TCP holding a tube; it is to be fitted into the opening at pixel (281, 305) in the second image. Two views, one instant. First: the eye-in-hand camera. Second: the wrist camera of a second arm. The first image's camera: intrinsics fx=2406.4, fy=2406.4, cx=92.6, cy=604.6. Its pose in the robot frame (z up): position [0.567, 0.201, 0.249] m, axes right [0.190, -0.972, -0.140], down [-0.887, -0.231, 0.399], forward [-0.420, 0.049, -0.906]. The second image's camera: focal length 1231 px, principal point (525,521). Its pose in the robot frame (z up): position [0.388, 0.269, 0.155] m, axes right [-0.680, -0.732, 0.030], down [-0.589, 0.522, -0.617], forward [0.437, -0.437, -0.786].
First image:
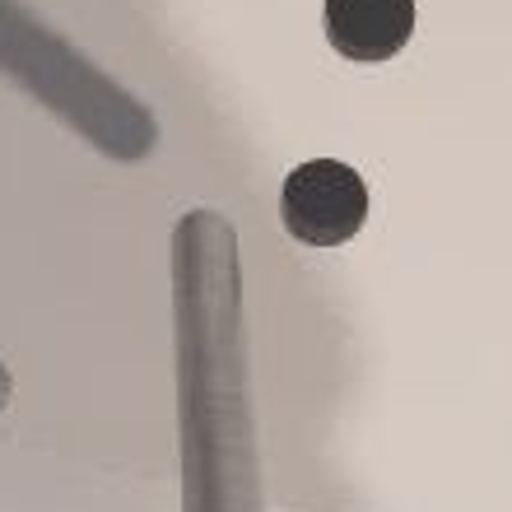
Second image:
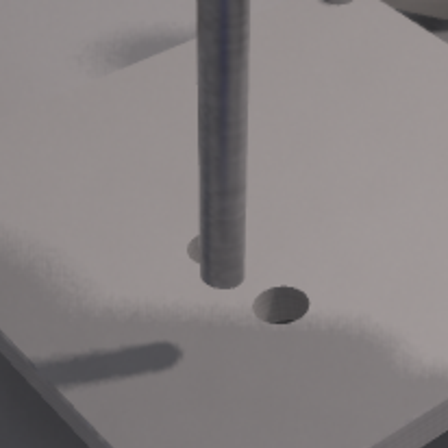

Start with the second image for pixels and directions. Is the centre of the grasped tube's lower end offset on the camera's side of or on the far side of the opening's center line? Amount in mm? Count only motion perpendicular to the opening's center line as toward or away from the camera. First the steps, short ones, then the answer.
The second image: leading end at (222,275), opening at (281,305)
The first image: leading end at (203,241), opening at (323,203)
Let g be the gap along the axis, d the offset away from the second image's camera, and s the offset to the right in the second image
s ≈ -7.3 mm
In the second image it looks 5.0 mm out along the axis: 0.75 g + 0.66 d + 0.02 s = 5.0
In the first image it looks 5.3 mm out along the axis: 0.25 g - 0.84 d + 0.48 s = 5.3
Solving: g = 12.7 mm, d = -6.7 mm
Answer: Camera's side, 6.7 mm

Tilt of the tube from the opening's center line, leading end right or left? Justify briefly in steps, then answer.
Leading end at (222,275)
30 mm back along its center line: (223,73)
If it were straight, that would be at (180,76)
The difference has a component of 42.5 px right
At about 8.69 px/mm, that's 42.5 / 8.69 = 4.9 mm
Its rear end leans asin(4.9 / 30) = 9° that way, so its leading end points left
Answer: Left
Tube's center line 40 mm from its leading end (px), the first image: (219,437)
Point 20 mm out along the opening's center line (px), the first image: (310,261)
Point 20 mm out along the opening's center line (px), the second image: (262,193)
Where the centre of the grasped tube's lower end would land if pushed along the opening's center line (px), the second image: (236,343)
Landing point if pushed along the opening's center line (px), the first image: (216,205)
